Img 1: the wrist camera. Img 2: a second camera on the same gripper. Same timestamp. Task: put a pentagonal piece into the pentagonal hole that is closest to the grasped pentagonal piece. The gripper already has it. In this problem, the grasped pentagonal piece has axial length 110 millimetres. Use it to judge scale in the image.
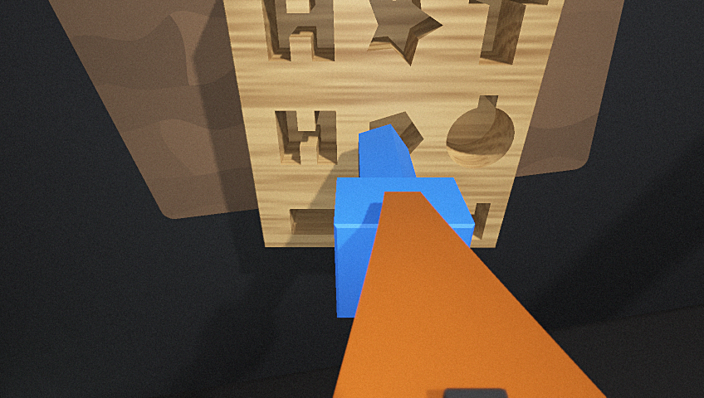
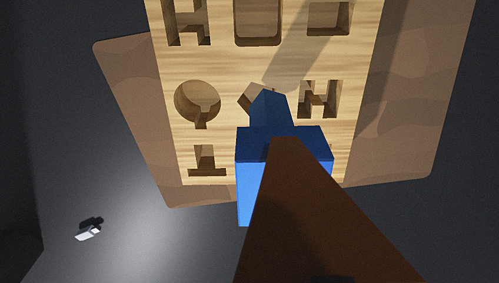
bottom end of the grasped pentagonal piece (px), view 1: [380, 148]
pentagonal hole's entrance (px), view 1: [393, 139]
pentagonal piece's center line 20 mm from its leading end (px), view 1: [382, 163]
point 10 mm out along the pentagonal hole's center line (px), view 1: [395, 145]
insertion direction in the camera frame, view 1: [0.00, -0.55, 0.83]
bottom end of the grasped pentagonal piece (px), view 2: [269, 105]
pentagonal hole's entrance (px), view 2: [258, 101]
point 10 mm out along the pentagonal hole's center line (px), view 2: [258, 105]
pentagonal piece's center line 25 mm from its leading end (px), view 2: [270, 119]
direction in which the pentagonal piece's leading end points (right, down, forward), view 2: [0.00, -0.55, 0.84]
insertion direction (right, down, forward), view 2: [0.00, -0.54, 0.84]
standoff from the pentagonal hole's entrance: 12 mm
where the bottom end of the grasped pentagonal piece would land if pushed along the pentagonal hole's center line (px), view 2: [268, 100]
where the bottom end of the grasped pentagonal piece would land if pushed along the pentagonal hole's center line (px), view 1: [379, 140]
